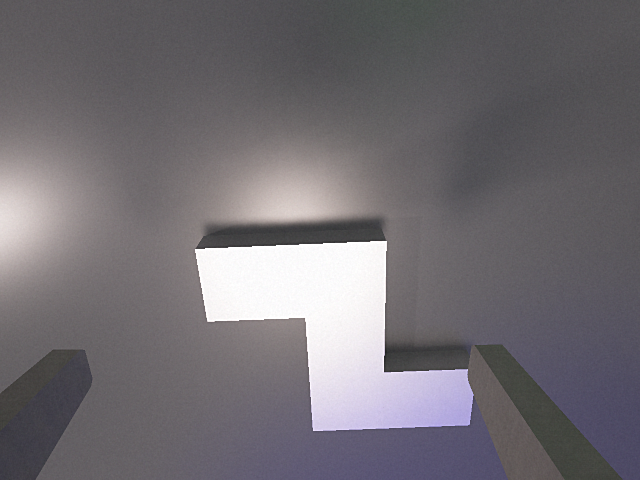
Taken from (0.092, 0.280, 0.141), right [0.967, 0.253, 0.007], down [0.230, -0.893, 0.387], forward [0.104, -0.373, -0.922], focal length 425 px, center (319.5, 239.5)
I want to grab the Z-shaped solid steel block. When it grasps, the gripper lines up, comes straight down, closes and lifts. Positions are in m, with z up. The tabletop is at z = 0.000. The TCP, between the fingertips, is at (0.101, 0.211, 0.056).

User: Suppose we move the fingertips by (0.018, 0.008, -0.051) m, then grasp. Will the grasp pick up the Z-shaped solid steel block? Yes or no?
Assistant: No

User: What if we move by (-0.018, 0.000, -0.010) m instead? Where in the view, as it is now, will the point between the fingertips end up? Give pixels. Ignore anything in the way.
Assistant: (216, 323)

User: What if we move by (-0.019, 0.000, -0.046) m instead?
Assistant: (237, 263)

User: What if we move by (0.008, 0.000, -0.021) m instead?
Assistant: (312, 321)

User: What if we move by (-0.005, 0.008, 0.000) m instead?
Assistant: (267, 333)
